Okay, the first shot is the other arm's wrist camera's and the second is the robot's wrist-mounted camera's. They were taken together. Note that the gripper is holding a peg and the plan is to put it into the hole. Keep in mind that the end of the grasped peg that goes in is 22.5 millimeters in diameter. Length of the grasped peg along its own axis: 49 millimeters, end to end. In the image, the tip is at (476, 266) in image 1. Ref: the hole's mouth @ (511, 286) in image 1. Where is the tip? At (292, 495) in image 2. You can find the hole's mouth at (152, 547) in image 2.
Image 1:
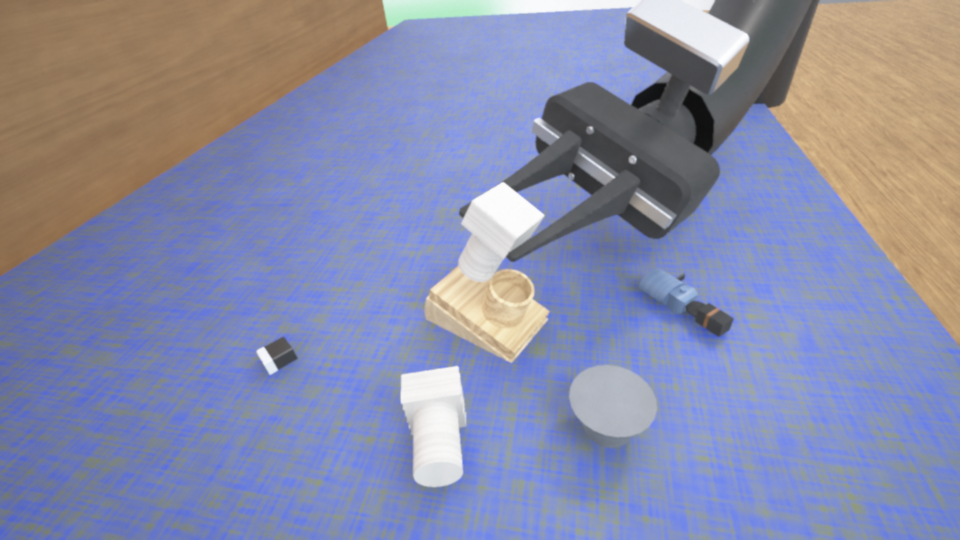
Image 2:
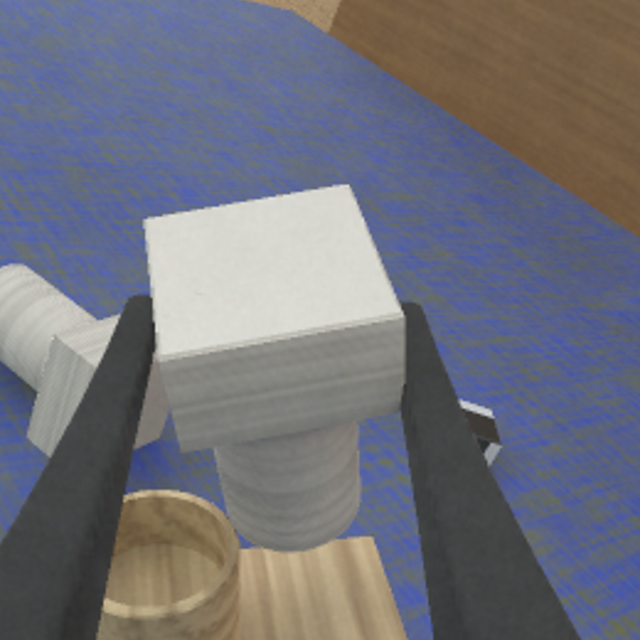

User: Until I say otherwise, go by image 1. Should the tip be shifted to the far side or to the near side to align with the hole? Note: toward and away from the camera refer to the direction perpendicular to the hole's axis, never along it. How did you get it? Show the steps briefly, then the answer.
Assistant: Image 1: tip at (476, 266), hole at (511, 286)
Image 2: tip at (292, 495), hole at (152, 547)
Let g be the gap along the axis, d the offset away from image 1's camera, and s the offset to the right in image 1
s ≈ -23.9 mm
In image 1 it looks 3.5 mm out along the axis: 0.65 g + 0.76 d + 0.05 s = 3.5
In image 2 it looks 6.3 mm out along the axis: 0.7 g - 0.66 d - 0.27 s = 6.3
Solving: g = 3.1 mm, d = 3.5 mm
Final answer: Near side
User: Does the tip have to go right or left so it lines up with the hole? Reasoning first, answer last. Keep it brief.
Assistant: Tip at (476, 266), hole at (511, 286)
Gap along the axis ≈ 3.1 mm
Pushed straight in, it lands at (475, 270)
Its miss has a component of 40.0 px left
Scale that way ≈ 1.67 px/mm
Offset = 40.0 / 1.67 = 24.0 mm
Final answer: Right
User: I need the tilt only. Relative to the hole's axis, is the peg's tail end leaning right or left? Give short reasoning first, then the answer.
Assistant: Tip at (476, 266)
30 mm back along its center line: (495, 232)
If it were straight, that would be at (485, 231)
The difference has a component of 9.9 px right
At about 1.82 px/mm, that's 9.9 / 1.82 = 5.4 mm
Its tail end leans asin(5.4 / 30) = 10° that way, so its tip points left
Final answer: Right
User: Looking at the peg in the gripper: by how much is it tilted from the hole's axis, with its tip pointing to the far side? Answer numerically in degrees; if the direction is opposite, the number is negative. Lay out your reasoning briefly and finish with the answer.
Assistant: If it were straight, the peg would be seen about 41° from end-on
It's seen about 46° from end-on
Its tail end leans 46 - 41 = 5° to the far side, so its tip points to the near side
Final answer: -5
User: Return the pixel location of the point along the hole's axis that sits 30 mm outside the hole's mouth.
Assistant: (524, 253)
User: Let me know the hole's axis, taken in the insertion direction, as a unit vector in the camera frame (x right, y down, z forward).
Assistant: [-0.18, 0.63, 0.75]
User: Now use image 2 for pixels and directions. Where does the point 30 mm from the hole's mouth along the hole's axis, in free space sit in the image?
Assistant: (142, 396)
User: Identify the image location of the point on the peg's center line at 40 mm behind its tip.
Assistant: (269, 313)
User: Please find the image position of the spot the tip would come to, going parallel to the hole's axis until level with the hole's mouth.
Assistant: (292, 508)
